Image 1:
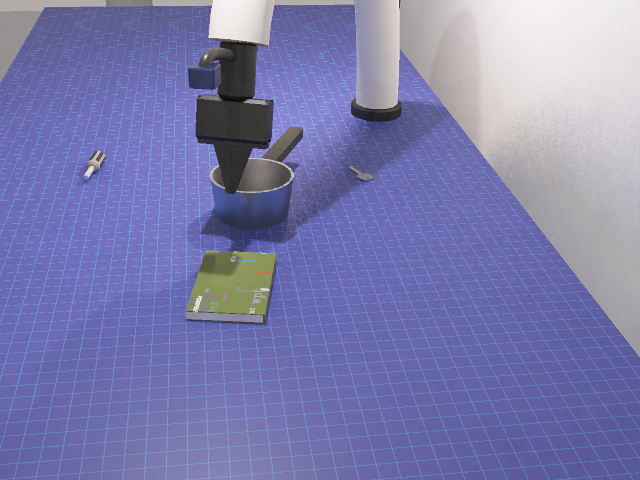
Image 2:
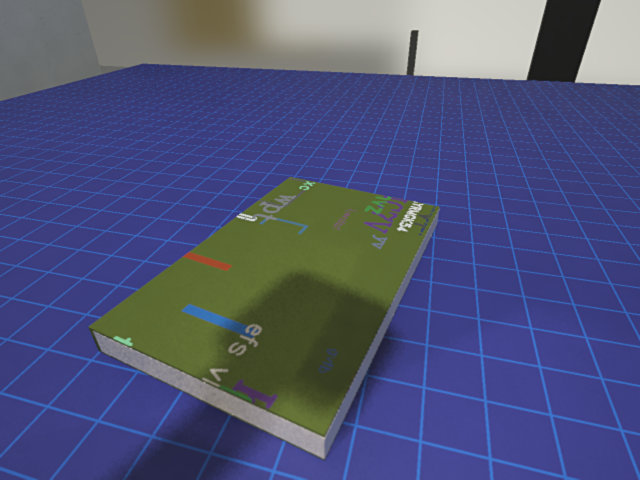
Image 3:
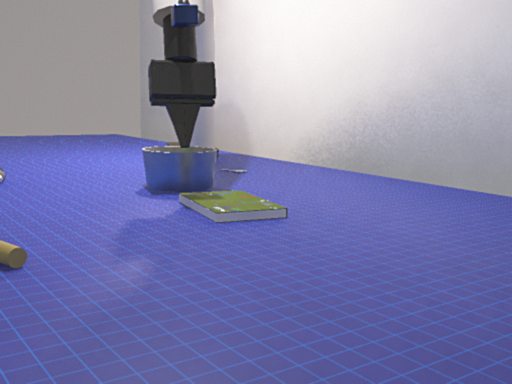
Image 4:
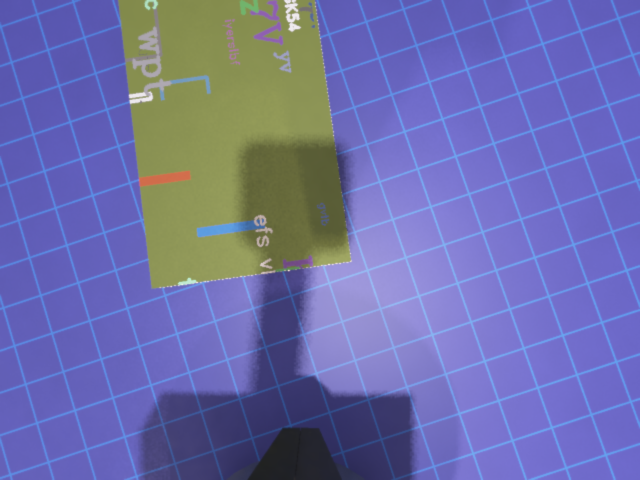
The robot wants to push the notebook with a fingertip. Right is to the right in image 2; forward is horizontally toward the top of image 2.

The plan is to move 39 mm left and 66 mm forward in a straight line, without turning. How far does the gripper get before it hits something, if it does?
All the way
